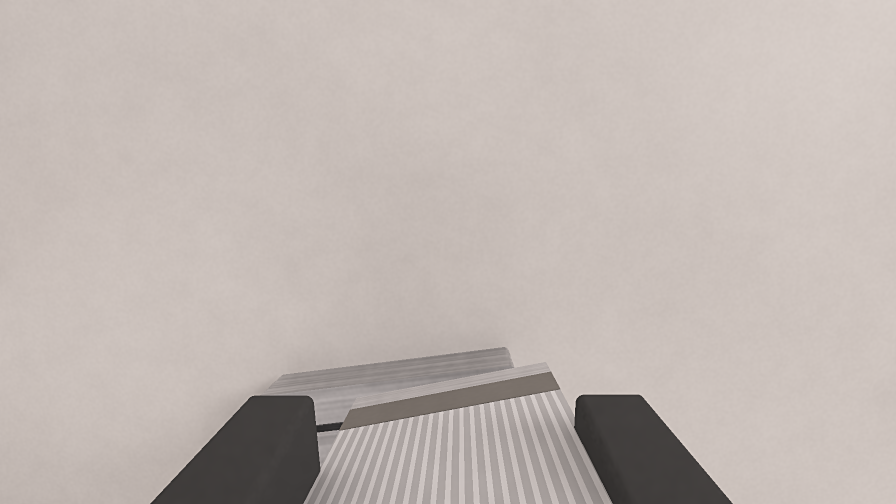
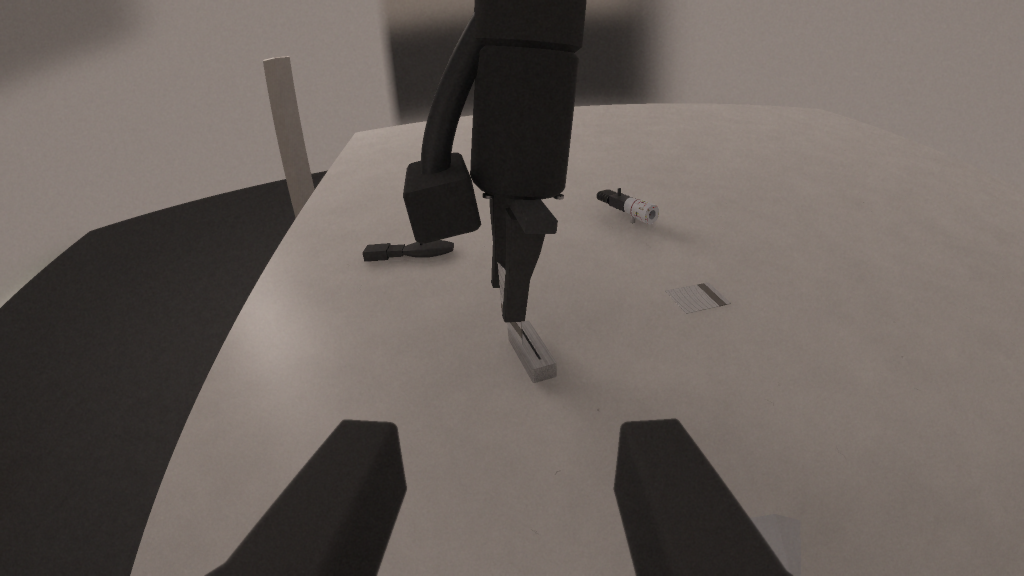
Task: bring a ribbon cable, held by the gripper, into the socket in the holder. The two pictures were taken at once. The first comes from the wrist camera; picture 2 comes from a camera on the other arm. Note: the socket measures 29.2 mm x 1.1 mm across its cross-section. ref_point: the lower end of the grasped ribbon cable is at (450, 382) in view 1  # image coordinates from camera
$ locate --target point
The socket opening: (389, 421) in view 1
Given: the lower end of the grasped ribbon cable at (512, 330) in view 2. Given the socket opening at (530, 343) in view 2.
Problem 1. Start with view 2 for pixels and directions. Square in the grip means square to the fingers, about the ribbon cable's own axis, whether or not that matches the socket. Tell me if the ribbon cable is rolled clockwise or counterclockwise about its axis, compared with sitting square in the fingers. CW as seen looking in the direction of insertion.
Counterclockwise
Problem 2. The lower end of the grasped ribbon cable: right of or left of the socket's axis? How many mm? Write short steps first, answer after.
Leading end at (512, 330), socket at (530, 343)
Gap along the axis ≈ 3.5 mm
Pushed straight in, it lands at (512, 335)
Its miss has a component of 17.2 px left
Scale that way ≈ 1.84 px/mm
Offset = 17.2 / 1.84 = 9.3 mm
Answer: Left, 9.3 mm
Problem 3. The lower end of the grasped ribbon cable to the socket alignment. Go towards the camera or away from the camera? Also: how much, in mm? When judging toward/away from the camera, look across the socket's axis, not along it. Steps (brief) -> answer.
View 2: leading end at (512, 330), socket at (530, 343)
View 1: leading end at (450, 382), socket at (389, 421)
Let g be the gap along the axis, d the offset away from view 2's camera, and s the offset to the right in view 2
s ≈ -9.4 mm
In view 2 it looks 7.7 mm out along the axis: 0.79 g + 0.61 d + 0.01 s = 7.7
In view 1 it looks 6.8 mm across the axis (right is positive): 0.99 d + 0.15 s = 6.8
Solving: g = 3.5 mm, d = 8.3 mm
Answer: Towards, 8.3 mm
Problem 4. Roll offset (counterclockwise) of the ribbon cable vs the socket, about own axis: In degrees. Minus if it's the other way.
4
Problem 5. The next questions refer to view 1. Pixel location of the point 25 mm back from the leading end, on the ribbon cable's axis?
(445, 481)
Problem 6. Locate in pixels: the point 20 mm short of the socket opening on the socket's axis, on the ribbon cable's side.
(364, 501)
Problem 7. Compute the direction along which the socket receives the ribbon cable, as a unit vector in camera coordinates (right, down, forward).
[0.03, -0.10, 0.99]
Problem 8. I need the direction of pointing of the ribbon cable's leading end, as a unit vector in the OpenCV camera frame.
[0.03, -0.10, 0.99]
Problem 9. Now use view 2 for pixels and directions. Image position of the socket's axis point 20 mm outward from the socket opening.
(528, 312)
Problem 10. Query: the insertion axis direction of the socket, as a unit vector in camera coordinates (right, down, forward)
[0.07, 0.86, 0.51]
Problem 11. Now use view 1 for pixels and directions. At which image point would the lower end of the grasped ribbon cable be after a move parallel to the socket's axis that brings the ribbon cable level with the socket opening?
(451, 373)
